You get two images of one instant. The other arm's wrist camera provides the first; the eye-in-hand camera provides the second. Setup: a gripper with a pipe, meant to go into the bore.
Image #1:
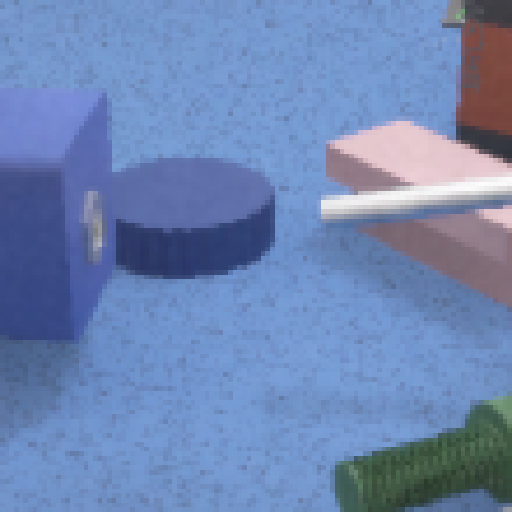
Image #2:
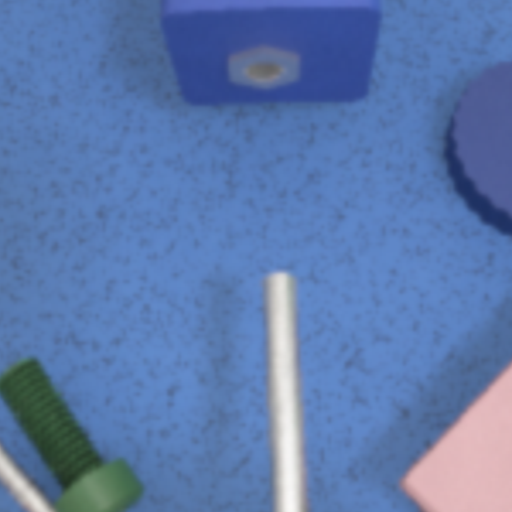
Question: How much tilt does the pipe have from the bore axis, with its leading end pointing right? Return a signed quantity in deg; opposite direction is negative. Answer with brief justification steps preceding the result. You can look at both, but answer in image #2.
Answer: Leading end at (279, 280)
30 mm back along its center line: (286, 441)
If it were straight, that would be at (282, 446)
The difference has a component of 4.4 px right
At about 5.77 px/mm, that's 4.4 / 5.77 = 0.8 mm
Its rear end leans asin(0.8 / 30) = 2° that way, so its leading end points left
Final answer: -2

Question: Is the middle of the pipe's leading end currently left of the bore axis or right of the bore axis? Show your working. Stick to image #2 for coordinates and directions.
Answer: Leading end at (279, 280), bore at (264, 71)
Gap along the axis ≈ 45.0 mm
Pushed straight in, it lands at (275, 61)
Its miss has a component of 11.6 px right
Scale that way ≈ 5.18 px/mm
Offset = 11.6 / 5.18 = 2.2 mm
Final answer: right

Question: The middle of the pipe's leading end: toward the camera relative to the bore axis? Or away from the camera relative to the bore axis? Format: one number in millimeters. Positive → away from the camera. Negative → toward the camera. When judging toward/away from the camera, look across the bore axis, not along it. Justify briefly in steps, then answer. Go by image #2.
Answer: Image #2: leading end at (279, 280), bore at (264, 71)
Image #1: leading end at (323, 215), bore at (97, 228)
Let g be the gap along the axis, d the offset away from image #2's camera, and s the offset to the right in image #2
s ≈ 2.2 mm
In image #2 it looks 37.7 mm out along the axis: 0.88 g + 0.47 d = 37.7
In image #1 it looks -4.8 mm across the axis (down is positive): 0.91 d - 0.41 s = -4.8
Solving: g = 45.1 mm, d = -4.3 mm
Final answer: -4.3

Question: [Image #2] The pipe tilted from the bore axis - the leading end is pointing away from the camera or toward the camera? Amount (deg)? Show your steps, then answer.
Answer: If it were straight, the pipe would be seen about 76° from end-on
It's seen about 66° from end-on
Its rear end leans 76 - 66 = 10° toward the camera, so its leading end points away from the camera
Final answer: away, 10°

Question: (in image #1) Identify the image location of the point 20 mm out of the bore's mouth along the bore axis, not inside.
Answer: (196, 233)

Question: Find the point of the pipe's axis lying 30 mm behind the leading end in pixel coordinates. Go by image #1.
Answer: (477, 195)

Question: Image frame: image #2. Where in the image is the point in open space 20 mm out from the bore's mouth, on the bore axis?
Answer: (265, 161)

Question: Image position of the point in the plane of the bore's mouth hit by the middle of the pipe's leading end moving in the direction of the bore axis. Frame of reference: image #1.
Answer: (99, 204)
